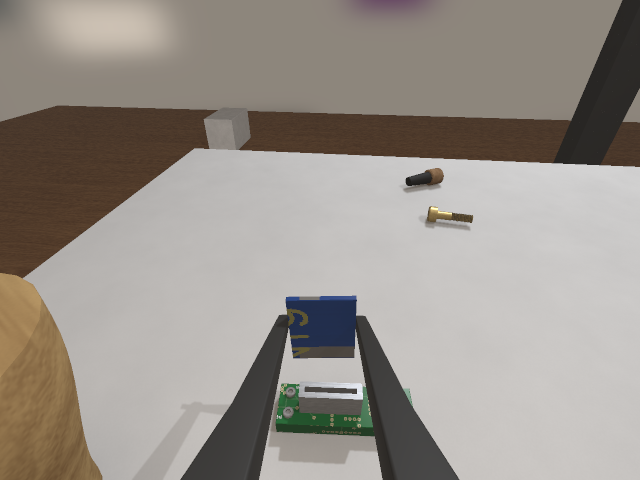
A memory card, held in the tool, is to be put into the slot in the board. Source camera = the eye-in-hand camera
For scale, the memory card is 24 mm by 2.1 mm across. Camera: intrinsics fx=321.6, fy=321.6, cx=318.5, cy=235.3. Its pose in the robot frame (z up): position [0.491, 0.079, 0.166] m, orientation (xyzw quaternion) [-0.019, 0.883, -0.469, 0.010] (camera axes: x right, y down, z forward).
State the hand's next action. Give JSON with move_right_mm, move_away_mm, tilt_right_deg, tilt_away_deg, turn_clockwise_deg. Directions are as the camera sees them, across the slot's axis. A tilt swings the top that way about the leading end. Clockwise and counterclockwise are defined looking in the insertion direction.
{"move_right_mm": 3.4, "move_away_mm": 5.5, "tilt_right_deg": 2, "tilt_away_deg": 0, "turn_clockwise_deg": 2}
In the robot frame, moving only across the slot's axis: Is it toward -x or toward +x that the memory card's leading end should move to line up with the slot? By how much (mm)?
-x, 3 mm
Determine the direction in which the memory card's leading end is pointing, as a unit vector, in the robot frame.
[-0.04, -0.01, -1.00]
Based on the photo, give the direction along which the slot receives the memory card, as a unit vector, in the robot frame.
[0.00, 0.00, -1.00]
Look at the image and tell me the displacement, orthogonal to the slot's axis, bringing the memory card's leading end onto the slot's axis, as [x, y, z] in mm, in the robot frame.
[-3.4, -5.5, 0.0]
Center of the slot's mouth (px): [330, 390]
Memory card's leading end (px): [323, 356]
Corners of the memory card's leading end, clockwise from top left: [293, 354], [353, 353], [354, 358], [293, 358]
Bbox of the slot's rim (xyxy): [304, 386, 357, 393]
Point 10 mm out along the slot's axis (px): [331, 377]
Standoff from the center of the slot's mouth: 33 mm
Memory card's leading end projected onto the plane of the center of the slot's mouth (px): [323, 401]
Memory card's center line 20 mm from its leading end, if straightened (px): [324, 321]
